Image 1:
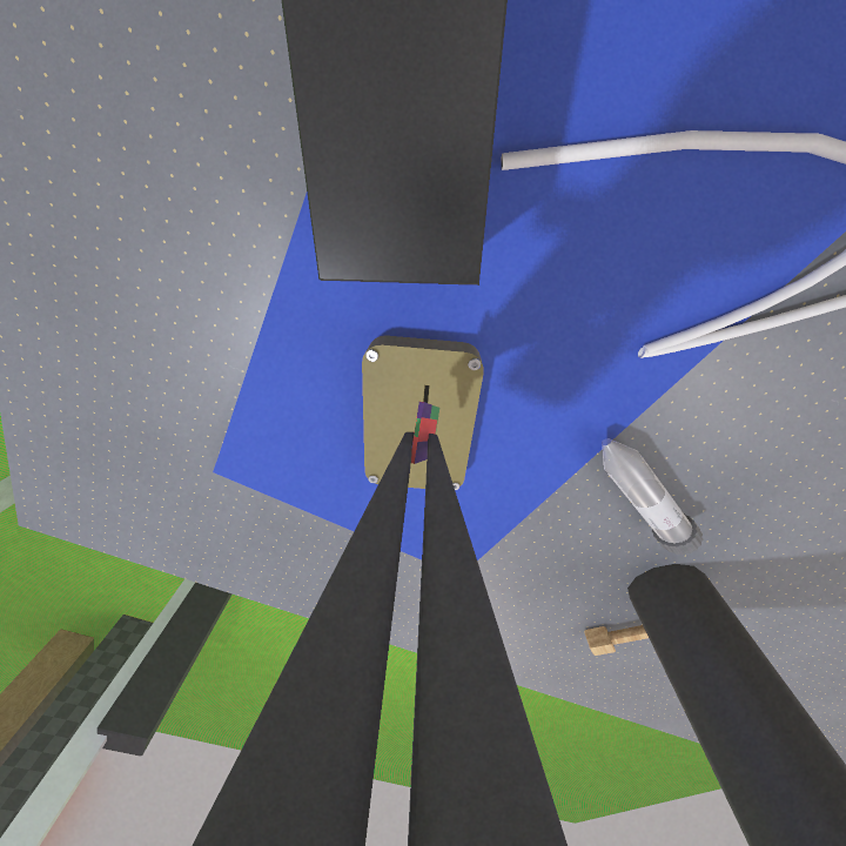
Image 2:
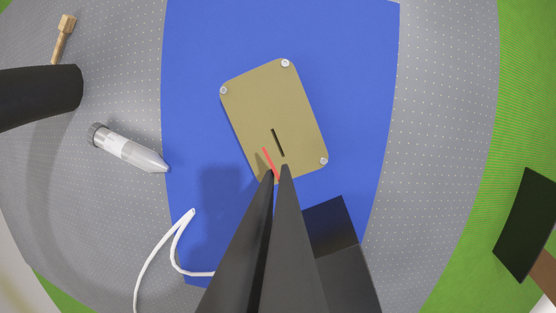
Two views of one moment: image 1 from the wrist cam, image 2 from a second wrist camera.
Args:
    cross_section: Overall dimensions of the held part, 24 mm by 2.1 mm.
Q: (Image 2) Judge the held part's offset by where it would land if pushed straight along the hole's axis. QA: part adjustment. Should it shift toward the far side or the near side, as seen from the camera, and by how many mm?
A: Near side, 4.3 mm
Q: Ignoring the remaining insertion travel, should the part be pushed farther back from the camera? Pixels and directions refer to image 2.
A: No.
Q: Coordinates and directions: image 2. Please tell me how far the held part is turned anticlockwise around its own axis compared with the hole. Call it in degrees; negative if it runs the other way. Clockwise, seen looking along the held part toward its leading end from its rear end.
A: 0
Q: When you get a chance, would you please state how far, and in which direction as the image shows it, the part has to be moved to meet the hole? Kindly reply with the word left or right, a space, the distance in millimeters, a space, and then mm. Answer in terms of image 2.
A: right 3.2 mm
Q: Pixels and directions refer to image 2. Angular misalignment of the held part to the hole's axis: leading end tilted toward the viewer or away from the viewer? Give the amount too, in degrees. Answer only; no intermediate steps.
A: Toward, 15°
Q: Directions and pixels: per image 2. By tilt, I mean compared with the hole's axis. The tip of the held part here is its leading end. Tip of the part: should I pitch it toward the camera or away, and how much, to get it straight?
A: Away, 15°
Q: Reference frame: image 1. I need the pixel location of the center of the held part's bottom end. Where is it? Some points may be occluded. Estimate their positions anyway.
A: (434, 432)
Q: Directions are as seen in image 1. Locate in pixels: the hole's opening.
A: (425, 405)
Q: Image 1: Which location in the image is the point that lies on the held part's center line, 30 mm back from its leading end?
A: (418, 432)
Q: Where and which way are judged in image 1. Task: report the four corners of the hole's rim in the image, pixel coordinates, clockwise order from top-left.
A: (424, 385), (429, 385), (425, 424), (421, 424)
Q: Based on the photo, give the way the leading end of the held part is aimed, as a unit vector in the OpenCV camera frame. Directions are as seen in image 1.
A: [0.23, 0.03, 0.97]
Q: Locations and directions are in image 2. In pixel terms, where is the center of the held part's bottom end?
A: (268, 157)
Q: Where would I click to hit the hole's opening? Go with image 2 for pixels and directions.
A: (277, 143)
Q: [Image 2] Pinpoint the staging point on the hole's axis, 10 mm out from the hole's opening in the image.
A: (276, 146)
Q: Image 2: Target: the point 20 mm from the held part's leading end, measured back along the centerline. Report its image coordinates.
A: (278, 177)
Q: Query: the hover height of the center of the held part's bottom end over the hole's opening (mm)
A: 27.4 mm
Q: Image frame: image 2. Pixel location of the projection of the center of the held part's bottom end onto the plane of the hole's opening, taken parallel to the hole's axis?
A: (272, 146)
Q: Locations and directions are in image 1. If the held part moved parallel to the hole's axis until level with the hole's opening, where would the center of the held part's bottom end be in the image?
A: (435, 404)
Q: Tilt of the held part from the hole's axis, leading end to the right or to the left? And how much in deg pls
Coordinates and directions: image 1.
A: Right, 13°
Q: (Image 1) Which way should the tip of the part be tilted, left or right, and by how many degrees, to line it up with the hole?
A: Left, 13 degrees
